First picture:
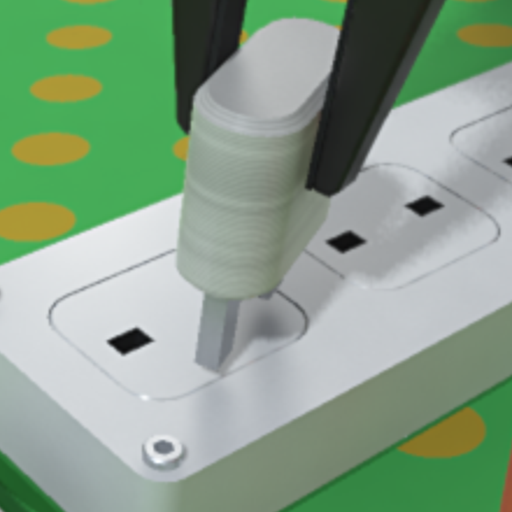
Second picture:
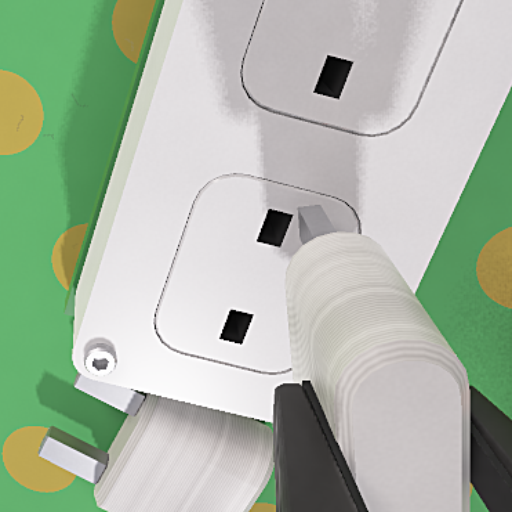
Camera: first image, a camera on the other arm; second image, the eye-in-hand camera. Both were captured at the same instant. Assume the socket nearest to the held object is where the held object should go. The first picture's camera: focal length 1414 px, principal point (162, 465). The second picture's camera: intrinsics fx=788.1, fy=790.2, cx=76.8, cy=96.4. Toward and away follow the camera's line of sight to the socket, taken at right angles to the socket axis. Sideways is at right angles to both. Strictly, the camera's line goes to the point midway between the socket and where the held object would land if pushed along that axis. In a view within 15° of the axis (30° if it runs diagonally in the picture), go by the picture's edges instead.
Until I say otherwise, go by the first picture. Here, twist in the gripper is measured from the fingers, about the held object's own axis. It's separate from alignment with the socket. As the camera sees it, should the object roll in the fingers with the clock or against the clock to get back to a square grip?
with the clock
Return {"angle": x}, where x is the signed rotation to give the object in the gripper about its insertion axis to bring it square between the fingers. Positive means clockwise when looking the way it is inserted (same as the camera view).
{"angle": 8}
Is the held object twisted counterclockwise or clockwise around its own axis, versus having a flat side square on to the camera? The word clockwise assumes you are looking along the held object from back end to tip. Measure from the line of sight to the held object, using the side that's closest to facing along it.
clockwise
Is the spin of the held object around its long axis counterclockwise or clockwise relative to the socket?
counterclockwise
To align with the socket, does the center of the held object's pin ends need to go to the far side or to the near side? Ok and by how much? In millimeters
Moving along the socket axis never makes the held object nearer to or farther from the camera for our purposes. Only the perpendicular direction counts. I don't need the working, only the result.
2.2 mm to the far side
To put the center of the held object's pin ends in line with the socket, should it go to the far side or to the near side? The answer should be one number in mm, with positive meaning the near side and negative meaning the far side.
-2.2
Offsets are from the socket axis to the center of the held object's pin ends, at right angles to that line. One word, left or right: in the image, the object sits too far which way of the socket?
right
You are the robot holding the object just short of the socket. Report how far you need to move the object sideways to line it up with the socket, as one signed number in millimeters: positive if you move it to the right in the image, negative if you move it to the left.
-10.1 mm
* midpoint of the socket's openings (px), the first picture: (179, 318)
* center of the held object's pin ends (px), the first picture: (239, 322)
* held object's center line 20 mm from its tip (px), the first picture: (256, 222)
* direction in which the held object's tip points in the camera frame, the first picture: [-0.09, 0.72, 0.69]
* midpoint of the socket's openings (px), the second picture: (255, 278)
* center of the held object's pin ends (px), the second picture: (313, 273)
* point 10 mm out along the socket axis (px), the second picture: (265, 309)
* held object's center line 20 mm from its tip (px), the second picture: (345, 339)
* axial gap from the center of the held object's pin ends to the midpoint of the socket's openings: 2.5 mm
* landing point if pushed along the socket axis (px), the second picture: (309, 266)
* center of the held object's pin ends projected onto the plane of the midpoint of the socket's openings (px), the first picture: (237, 334)
